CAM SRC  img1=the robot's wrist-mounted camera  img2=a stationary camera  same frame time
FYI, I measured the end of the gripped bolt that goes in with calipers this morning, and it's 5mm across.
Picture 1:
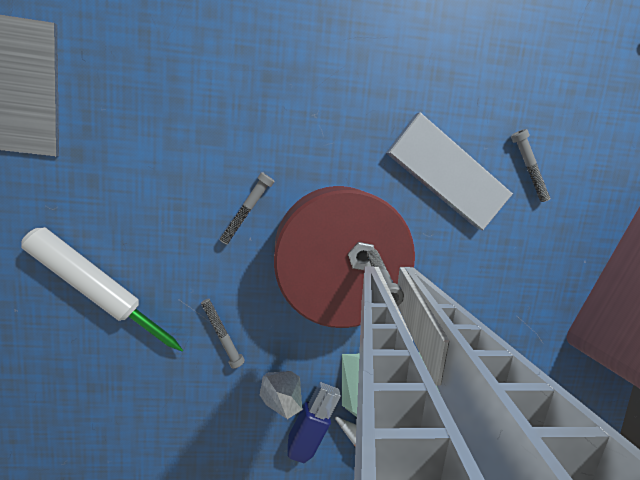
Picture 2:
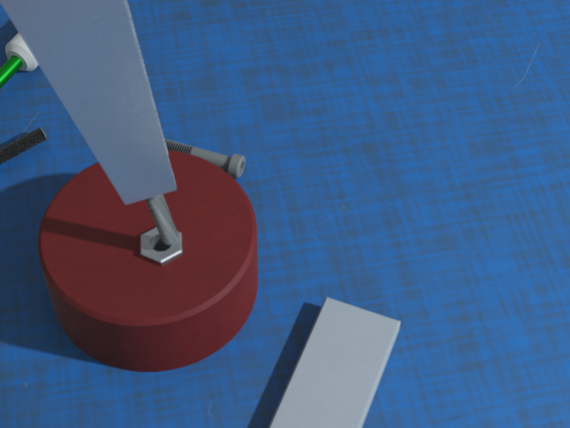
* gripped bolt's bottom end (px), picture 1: [372, 254]
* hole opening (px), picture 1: [363, 257]
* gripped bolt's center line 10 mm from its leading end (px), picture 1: [376, 263]
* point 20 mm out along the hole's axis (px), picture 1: [374, 269]
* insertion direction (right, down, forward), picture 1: [-0.10, -0.20, 0.97]
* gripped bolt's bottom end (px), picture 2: [170, 238]
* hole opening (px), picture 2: [161, 242]
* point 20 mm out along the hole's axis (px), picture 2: [155, 199]
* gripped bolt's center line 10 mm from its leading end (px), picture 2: [162, 217]
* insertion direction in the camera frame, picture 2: [-0.01, 0.61, 0.80]
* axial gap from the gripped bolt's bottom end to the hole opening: 0.0049 m
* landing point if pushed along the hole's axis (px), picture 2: [171, 248]
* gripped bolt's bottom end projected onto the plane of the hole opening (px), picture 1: [369, 251]
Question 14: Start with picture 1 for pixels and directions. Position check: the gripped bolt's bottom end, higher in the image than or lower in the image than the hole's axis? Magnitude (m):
0.0025 m higher
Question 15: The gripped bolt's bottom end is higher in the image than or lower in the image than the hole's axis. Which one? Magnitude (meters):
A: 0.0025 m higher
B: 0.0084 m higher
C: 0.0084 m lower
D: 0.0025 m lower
A
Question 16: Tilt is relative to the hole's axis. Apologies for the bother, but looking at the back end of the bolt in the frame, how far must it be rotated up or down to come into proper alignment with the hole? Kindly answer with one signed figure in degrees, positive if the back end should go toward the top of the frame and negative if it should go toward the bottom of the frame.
+9°
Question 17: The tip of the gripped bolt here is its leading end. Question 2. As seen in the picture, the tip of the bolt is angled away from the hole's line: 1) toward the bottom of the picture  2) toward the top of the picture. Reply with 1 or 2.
2
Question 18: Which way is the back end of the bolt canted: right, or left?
It's canted left.
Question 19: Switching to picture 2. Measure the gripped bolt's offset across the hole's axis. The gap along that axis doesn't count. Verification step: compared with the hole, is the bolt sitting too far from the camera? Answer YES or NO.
NO
